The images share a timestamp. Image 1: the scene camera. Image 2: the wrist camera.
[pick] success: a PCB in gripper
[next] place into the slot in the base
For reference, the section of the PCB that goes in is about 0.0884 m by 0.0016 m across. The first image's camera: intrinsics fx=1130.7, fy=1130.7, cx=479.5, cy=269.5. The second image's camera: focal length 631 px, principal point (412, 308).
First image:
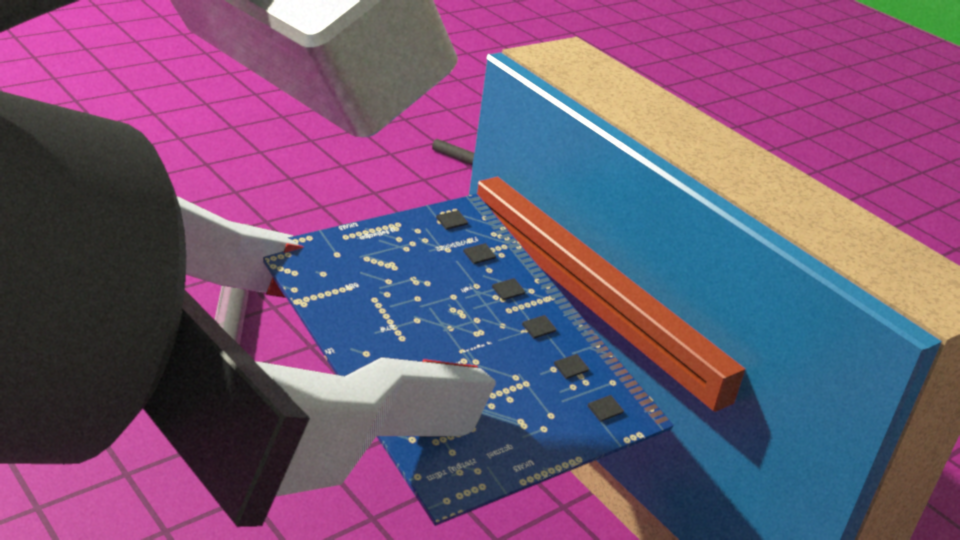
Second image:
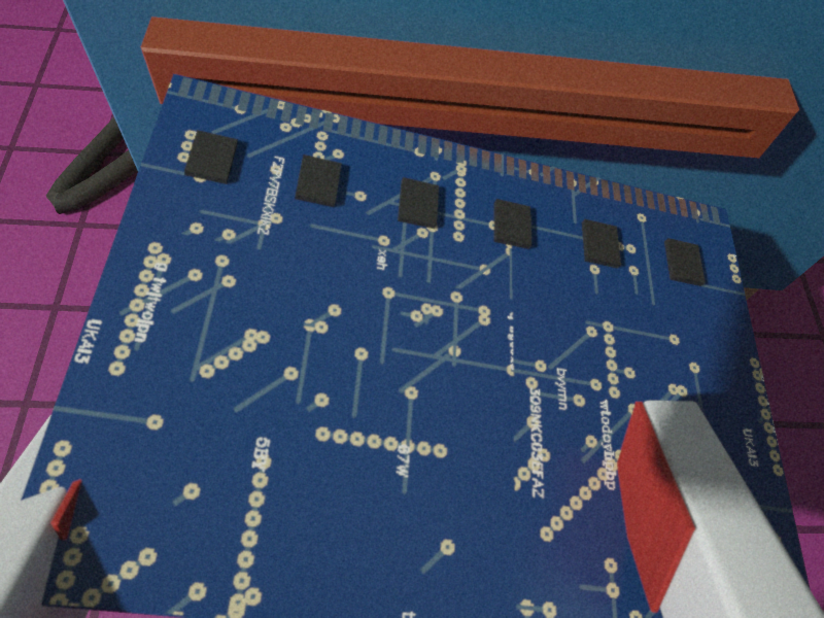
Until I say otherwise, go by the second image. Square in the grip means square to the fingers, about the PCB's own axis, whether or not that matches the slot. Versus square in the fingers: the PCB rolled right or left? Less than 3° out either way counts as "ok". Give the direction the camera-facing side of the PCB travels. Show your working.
Across its leading end, its midline runs from (190, 81) to (711, 208)
Square in the fingers, that would run from (201, 134) to (749, 166)
So it's rolled about 14° right
So: Right
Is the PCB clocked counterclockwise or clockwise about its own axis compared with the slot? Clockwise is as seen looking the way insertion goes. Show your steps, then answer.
Across its leading end, its midline runs from (190, 81) to (711, 208)
Matched to the slot, that would run from (196, 119) to (739, 179)
So it's rolled about 10° clockwise
So: Clockwise
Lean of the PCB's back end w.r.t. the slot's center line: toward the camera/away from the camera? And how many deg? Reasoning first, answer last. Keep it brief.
Leading end at (473, 149)
50 mm back along its center line: (465, 475)
If it were straight, that would be at (477, 476)
The difference has a component of 0.7 px toward the camera
At about 2.19 px/mm, that's 0.7 / 2.19 = 0.3 mm
Its back end leans asin(0.3 / 50) = 0° that way
So: 0°
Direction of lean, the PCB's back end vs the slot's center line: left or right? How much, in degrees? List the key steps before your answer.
Leading end at (473, 149)
50 mm back along its center line: (465, 475)
If it were straight, that would be at (477, 476)
The difference has a component of 12.4 px left
At about 8.71 px/mm, that's 12.4 / 8.71 = 1.4 mm
Its back end leans asin(1.4 / 50) = 2° that way, so its leading end points right
So: Left, 2°
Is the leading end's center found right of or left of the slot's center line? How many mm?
Left, 0.2 mm
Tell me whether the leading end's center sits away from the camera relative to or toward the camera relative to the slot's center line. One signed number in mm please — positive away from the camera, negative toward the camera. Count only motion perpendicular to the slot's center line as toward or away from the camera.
+3.0
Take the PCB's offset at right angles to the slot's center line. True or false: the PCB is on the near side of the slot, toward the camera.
False
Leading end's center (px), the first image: (567, 301)
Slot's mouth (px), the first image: (584, 286)
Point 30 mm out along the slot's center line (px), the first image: (491, 316)
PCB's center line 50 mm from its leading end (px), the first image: (400, 353)
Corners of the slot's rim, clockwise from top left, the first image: (488, 204), (701, 377), (699, 383), (487, 210)
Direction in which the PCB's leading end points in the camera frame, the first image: [0.82, -0.23, 0.52]
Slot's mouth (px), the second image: (473, 108)
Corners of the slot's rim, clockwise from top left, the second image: (191, 77), (744, 128), (737, 137), (194, 87)
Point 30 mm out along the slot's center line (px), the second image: (476, 274)
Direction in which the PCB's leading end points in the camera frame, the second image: [0.07, -0.87, 0.48]
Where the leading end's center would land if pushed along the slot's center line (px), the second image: (472, 123)
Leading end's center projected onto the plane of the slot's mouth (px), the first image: (583, 296)
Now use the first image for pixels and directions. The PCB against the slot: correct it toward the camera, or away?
toward the camera
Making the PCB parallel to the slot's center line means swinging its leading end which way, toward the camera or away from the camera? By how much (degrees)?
Away, 1°
